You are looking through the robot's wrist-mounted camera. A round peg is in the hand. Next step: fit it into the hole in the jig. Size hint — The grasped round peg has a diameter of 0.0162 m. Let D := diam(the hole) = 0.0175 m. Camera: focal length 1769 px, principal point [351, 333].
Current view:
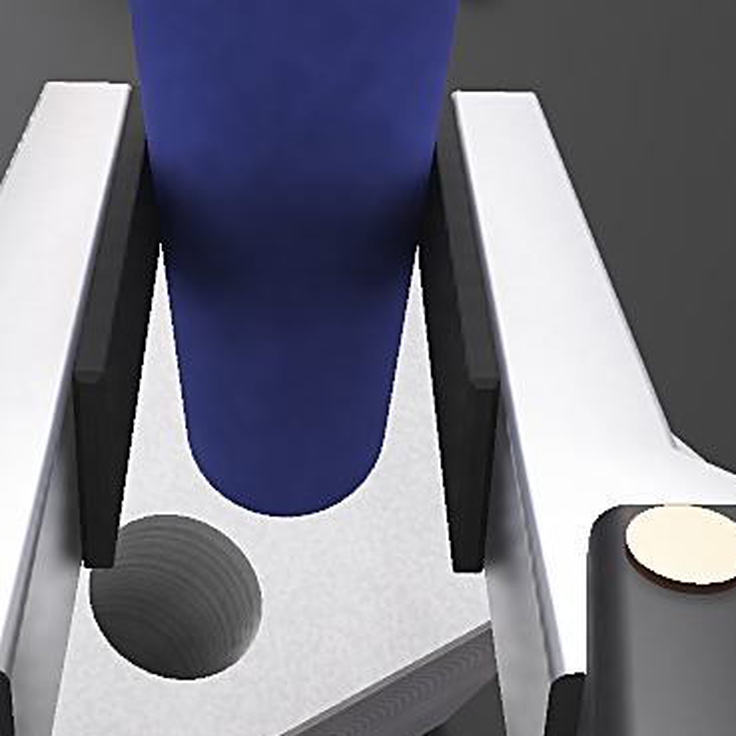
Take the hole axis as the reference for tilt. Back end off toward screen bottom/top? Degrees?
Toward screen bottom, 11°
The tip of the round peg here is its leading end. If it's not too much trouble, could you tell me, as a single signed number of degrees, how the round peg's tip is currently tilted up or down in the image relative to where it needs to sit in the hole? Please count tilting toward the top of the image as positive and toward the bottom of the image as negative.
+11°
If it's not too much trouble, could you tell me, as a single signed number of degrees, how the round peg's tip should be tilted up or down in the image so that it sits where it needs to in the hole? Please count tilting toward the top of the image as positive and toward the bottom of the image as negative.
-11°
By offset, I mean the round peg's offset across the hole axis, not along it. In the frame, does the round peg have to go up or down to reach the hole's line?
It has to go up in the frame.
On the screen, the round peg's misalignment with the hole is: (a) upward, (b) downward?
(b) downward
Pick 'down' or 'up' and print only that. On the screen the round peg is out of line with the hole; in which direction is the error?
down
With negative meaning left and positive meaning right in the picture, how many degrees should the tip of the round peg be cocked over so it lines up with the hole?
-18°
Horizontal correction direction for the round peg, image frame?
right
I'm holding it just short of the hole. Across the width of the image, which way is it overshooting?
To the left.
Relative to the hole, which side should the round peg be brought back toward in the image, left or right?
Right
